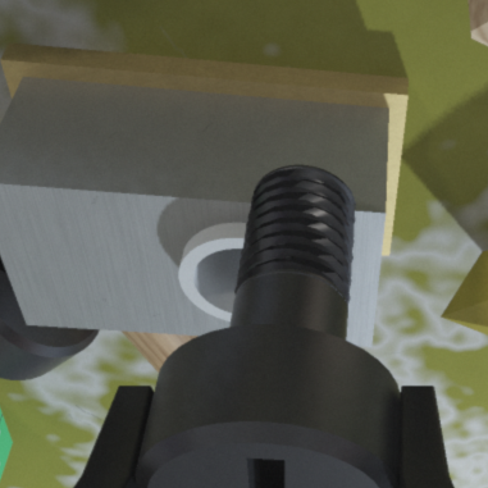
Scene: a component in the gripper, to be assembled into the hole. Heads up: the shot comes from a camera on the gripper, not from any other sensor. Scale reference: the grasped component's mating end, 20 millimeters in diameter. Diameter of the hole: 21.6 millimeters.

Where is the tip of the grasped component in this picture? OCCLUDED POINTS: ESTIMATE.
(304, 201)

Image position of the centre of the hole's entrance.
(244, 283)

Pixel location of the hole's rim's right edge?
(295, 291)

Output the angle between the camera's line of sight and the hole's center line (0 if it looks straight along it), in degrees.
49 deg

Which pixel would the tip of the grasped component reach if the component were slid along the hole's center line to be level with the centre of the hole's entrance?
(304, 196)

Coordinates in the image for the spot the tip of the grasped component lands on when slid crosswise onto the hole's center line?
(243, 289)

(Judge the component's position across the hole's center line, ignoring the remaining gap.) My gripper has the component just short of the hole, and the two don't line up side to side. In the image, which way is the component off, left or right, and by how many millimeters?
Right, 9 mm

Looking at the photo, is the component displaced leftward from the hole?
No

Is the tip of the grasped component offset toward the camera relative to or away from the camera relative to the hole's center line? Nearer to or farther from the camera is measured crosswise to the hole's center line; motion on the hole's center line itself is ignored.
Toward

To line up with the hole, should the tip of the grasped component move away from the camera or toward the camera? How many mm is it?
Away, 28 mm

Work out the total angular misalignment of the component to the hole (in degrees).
0 deg
